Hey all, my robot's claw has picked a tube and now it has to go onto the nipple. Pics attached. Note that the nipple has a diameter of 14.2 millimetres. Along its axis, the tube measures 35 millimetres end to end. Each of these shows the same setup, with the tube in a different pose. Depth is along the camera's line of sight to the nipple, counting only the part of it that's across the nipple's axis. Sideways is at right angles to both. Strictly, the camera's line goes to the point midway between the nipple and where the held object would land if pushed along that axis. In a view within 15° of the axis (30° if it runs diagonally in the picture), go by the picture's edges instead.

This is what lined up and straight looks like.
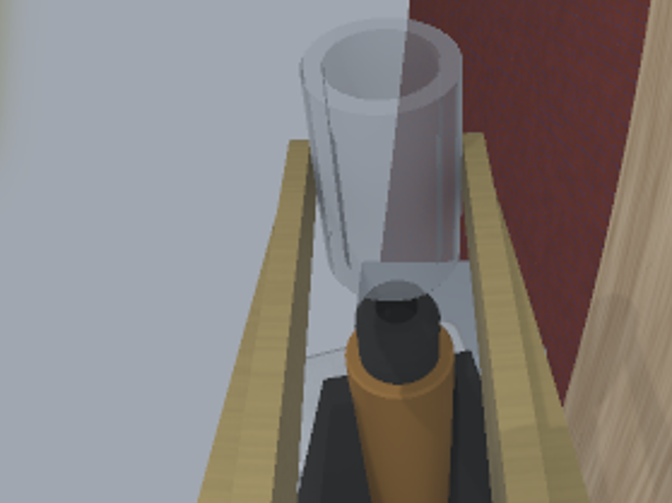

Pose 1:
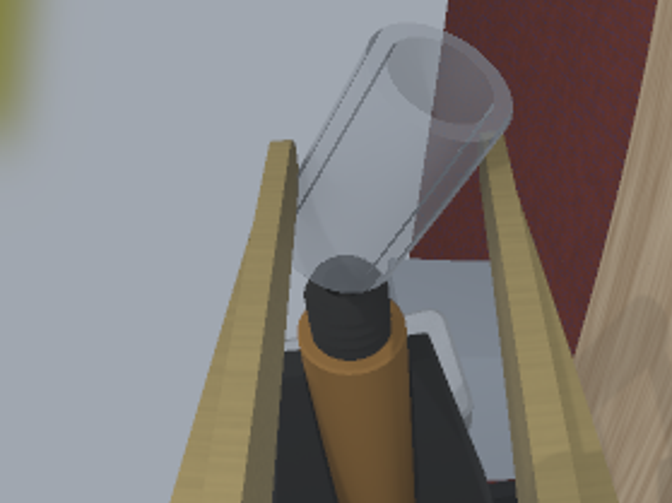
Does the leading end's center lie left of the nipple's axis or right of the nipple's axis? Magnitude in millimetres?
Left, 0.3 mm
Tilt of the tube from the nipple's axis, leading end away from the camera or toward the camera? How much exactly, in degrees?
Away, 8.8°
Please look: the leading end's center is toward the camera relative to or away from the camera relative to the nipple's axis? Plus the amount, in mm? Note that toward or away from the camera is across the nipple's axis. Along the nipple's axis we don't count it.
Toward, 1.6 mm
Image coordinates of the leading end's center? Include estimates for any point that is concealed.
(336, 236)

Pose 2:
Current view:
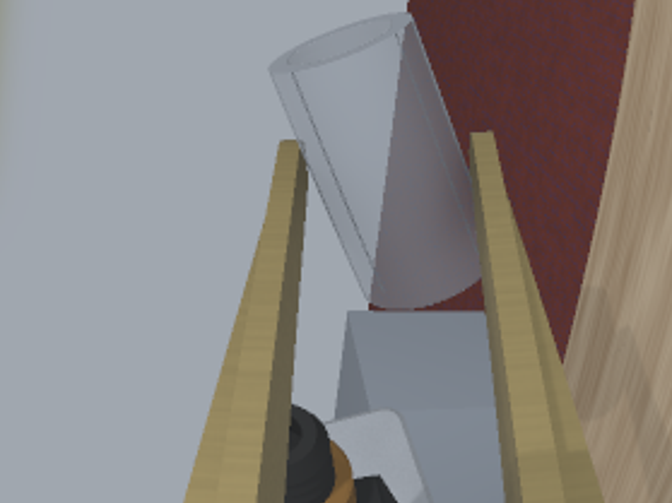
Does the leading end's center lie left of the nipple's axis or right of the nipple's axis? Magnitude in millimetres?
Right, 23.3 mm
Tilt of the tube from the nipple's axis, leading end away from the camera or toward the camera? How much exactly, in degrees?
Toward, 20.1°
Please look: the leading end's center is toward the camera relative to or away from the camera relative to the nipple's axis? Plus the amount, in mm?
Away, 17.0 mm
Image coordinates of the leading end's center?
(428, 268)

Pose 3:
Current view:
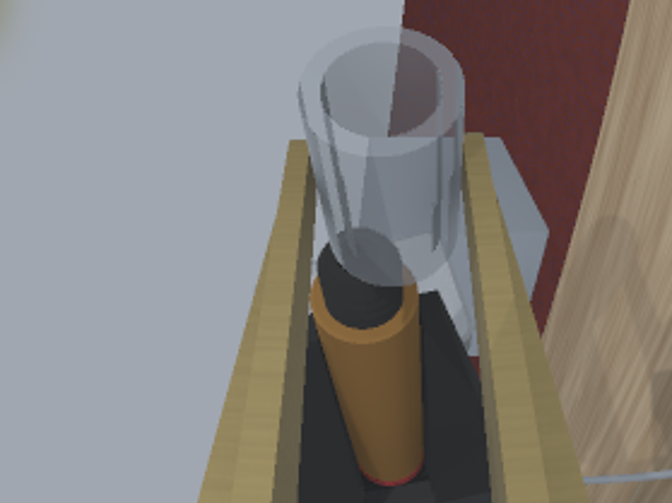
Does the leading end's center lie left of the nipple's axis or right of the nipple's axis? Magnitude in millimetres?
Right, 6.0 mm
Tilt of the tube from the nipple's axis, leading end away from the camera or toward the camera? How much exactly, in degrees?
Away, 3.5°
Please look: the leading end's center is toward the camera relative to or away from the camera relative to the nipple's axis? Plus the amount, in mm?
Toward, 0.9 mm
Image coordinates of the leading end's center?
(393, 229)

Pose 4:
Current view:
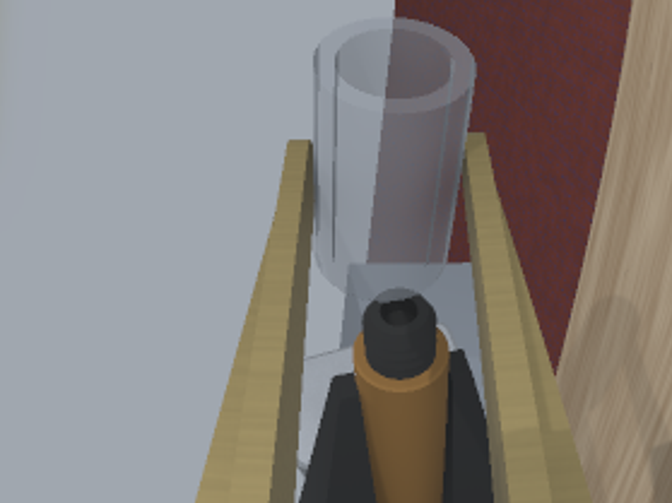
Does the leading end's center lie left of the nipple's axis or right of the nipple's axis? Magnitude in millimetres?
Left, 2.4 mm
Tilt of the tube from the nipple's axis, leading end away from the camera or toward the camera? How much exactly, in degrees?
Toward, 0.2°
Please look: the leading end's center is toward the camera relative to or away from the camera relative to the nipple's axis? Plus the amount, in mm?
Toward, 10.4 mm
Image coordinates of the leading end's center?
(380, 250)

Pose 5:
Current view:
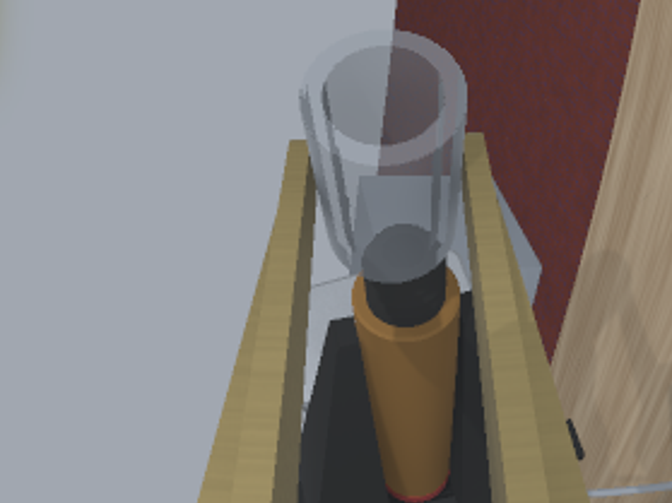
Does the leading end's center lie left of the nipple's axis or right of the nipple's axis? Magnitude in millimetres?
Left, 1.7 mm
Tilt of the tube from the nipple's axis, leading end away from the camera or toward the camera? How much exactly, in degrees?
Away, 9.2°
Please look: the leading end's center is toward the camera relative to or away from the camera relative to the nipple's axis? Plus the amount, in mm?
Toward, 0.5 mm
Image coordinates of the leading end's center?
(391, 225)

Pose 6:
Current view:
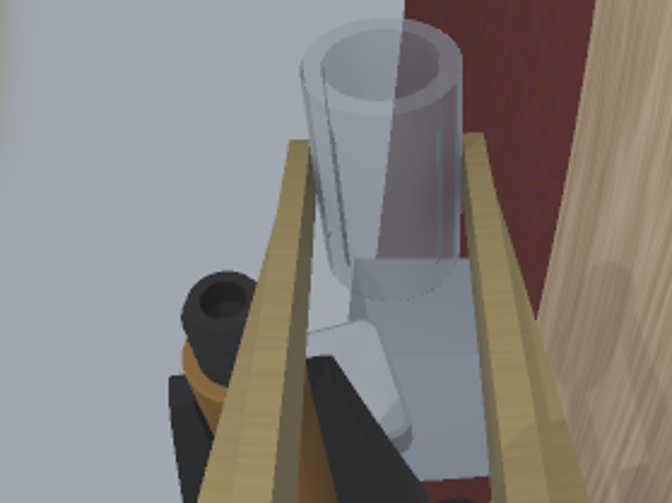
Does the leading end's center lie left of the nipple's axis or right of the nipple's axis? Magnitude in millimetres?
Right, 25.9 mm
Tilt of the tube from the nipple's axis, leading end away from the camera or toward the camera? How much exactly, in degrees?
0.0°
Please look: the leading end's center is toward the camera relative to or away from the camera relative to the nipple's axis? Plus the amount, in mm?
Away, 4.1 mm
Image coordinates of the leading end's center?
(393, 249)

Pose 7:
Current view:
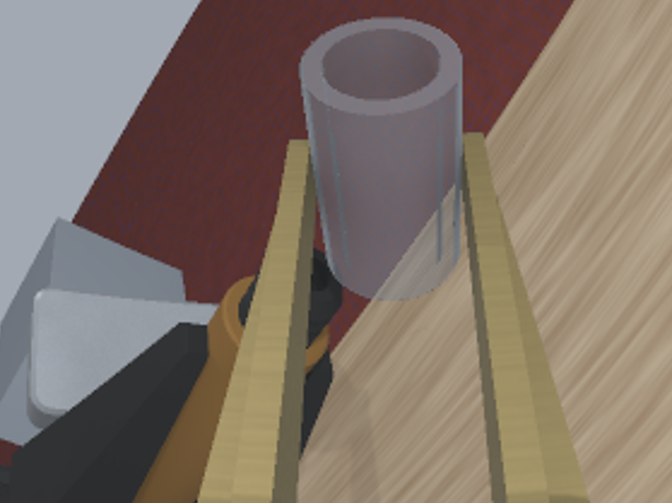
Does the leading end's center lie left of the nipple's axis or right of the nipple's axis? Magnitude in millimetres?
Right, 8.1 mm
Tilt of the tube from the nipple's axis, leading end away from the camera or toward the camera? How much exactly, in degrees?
Away, 15.3°
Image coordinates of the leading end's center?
(393, 249)
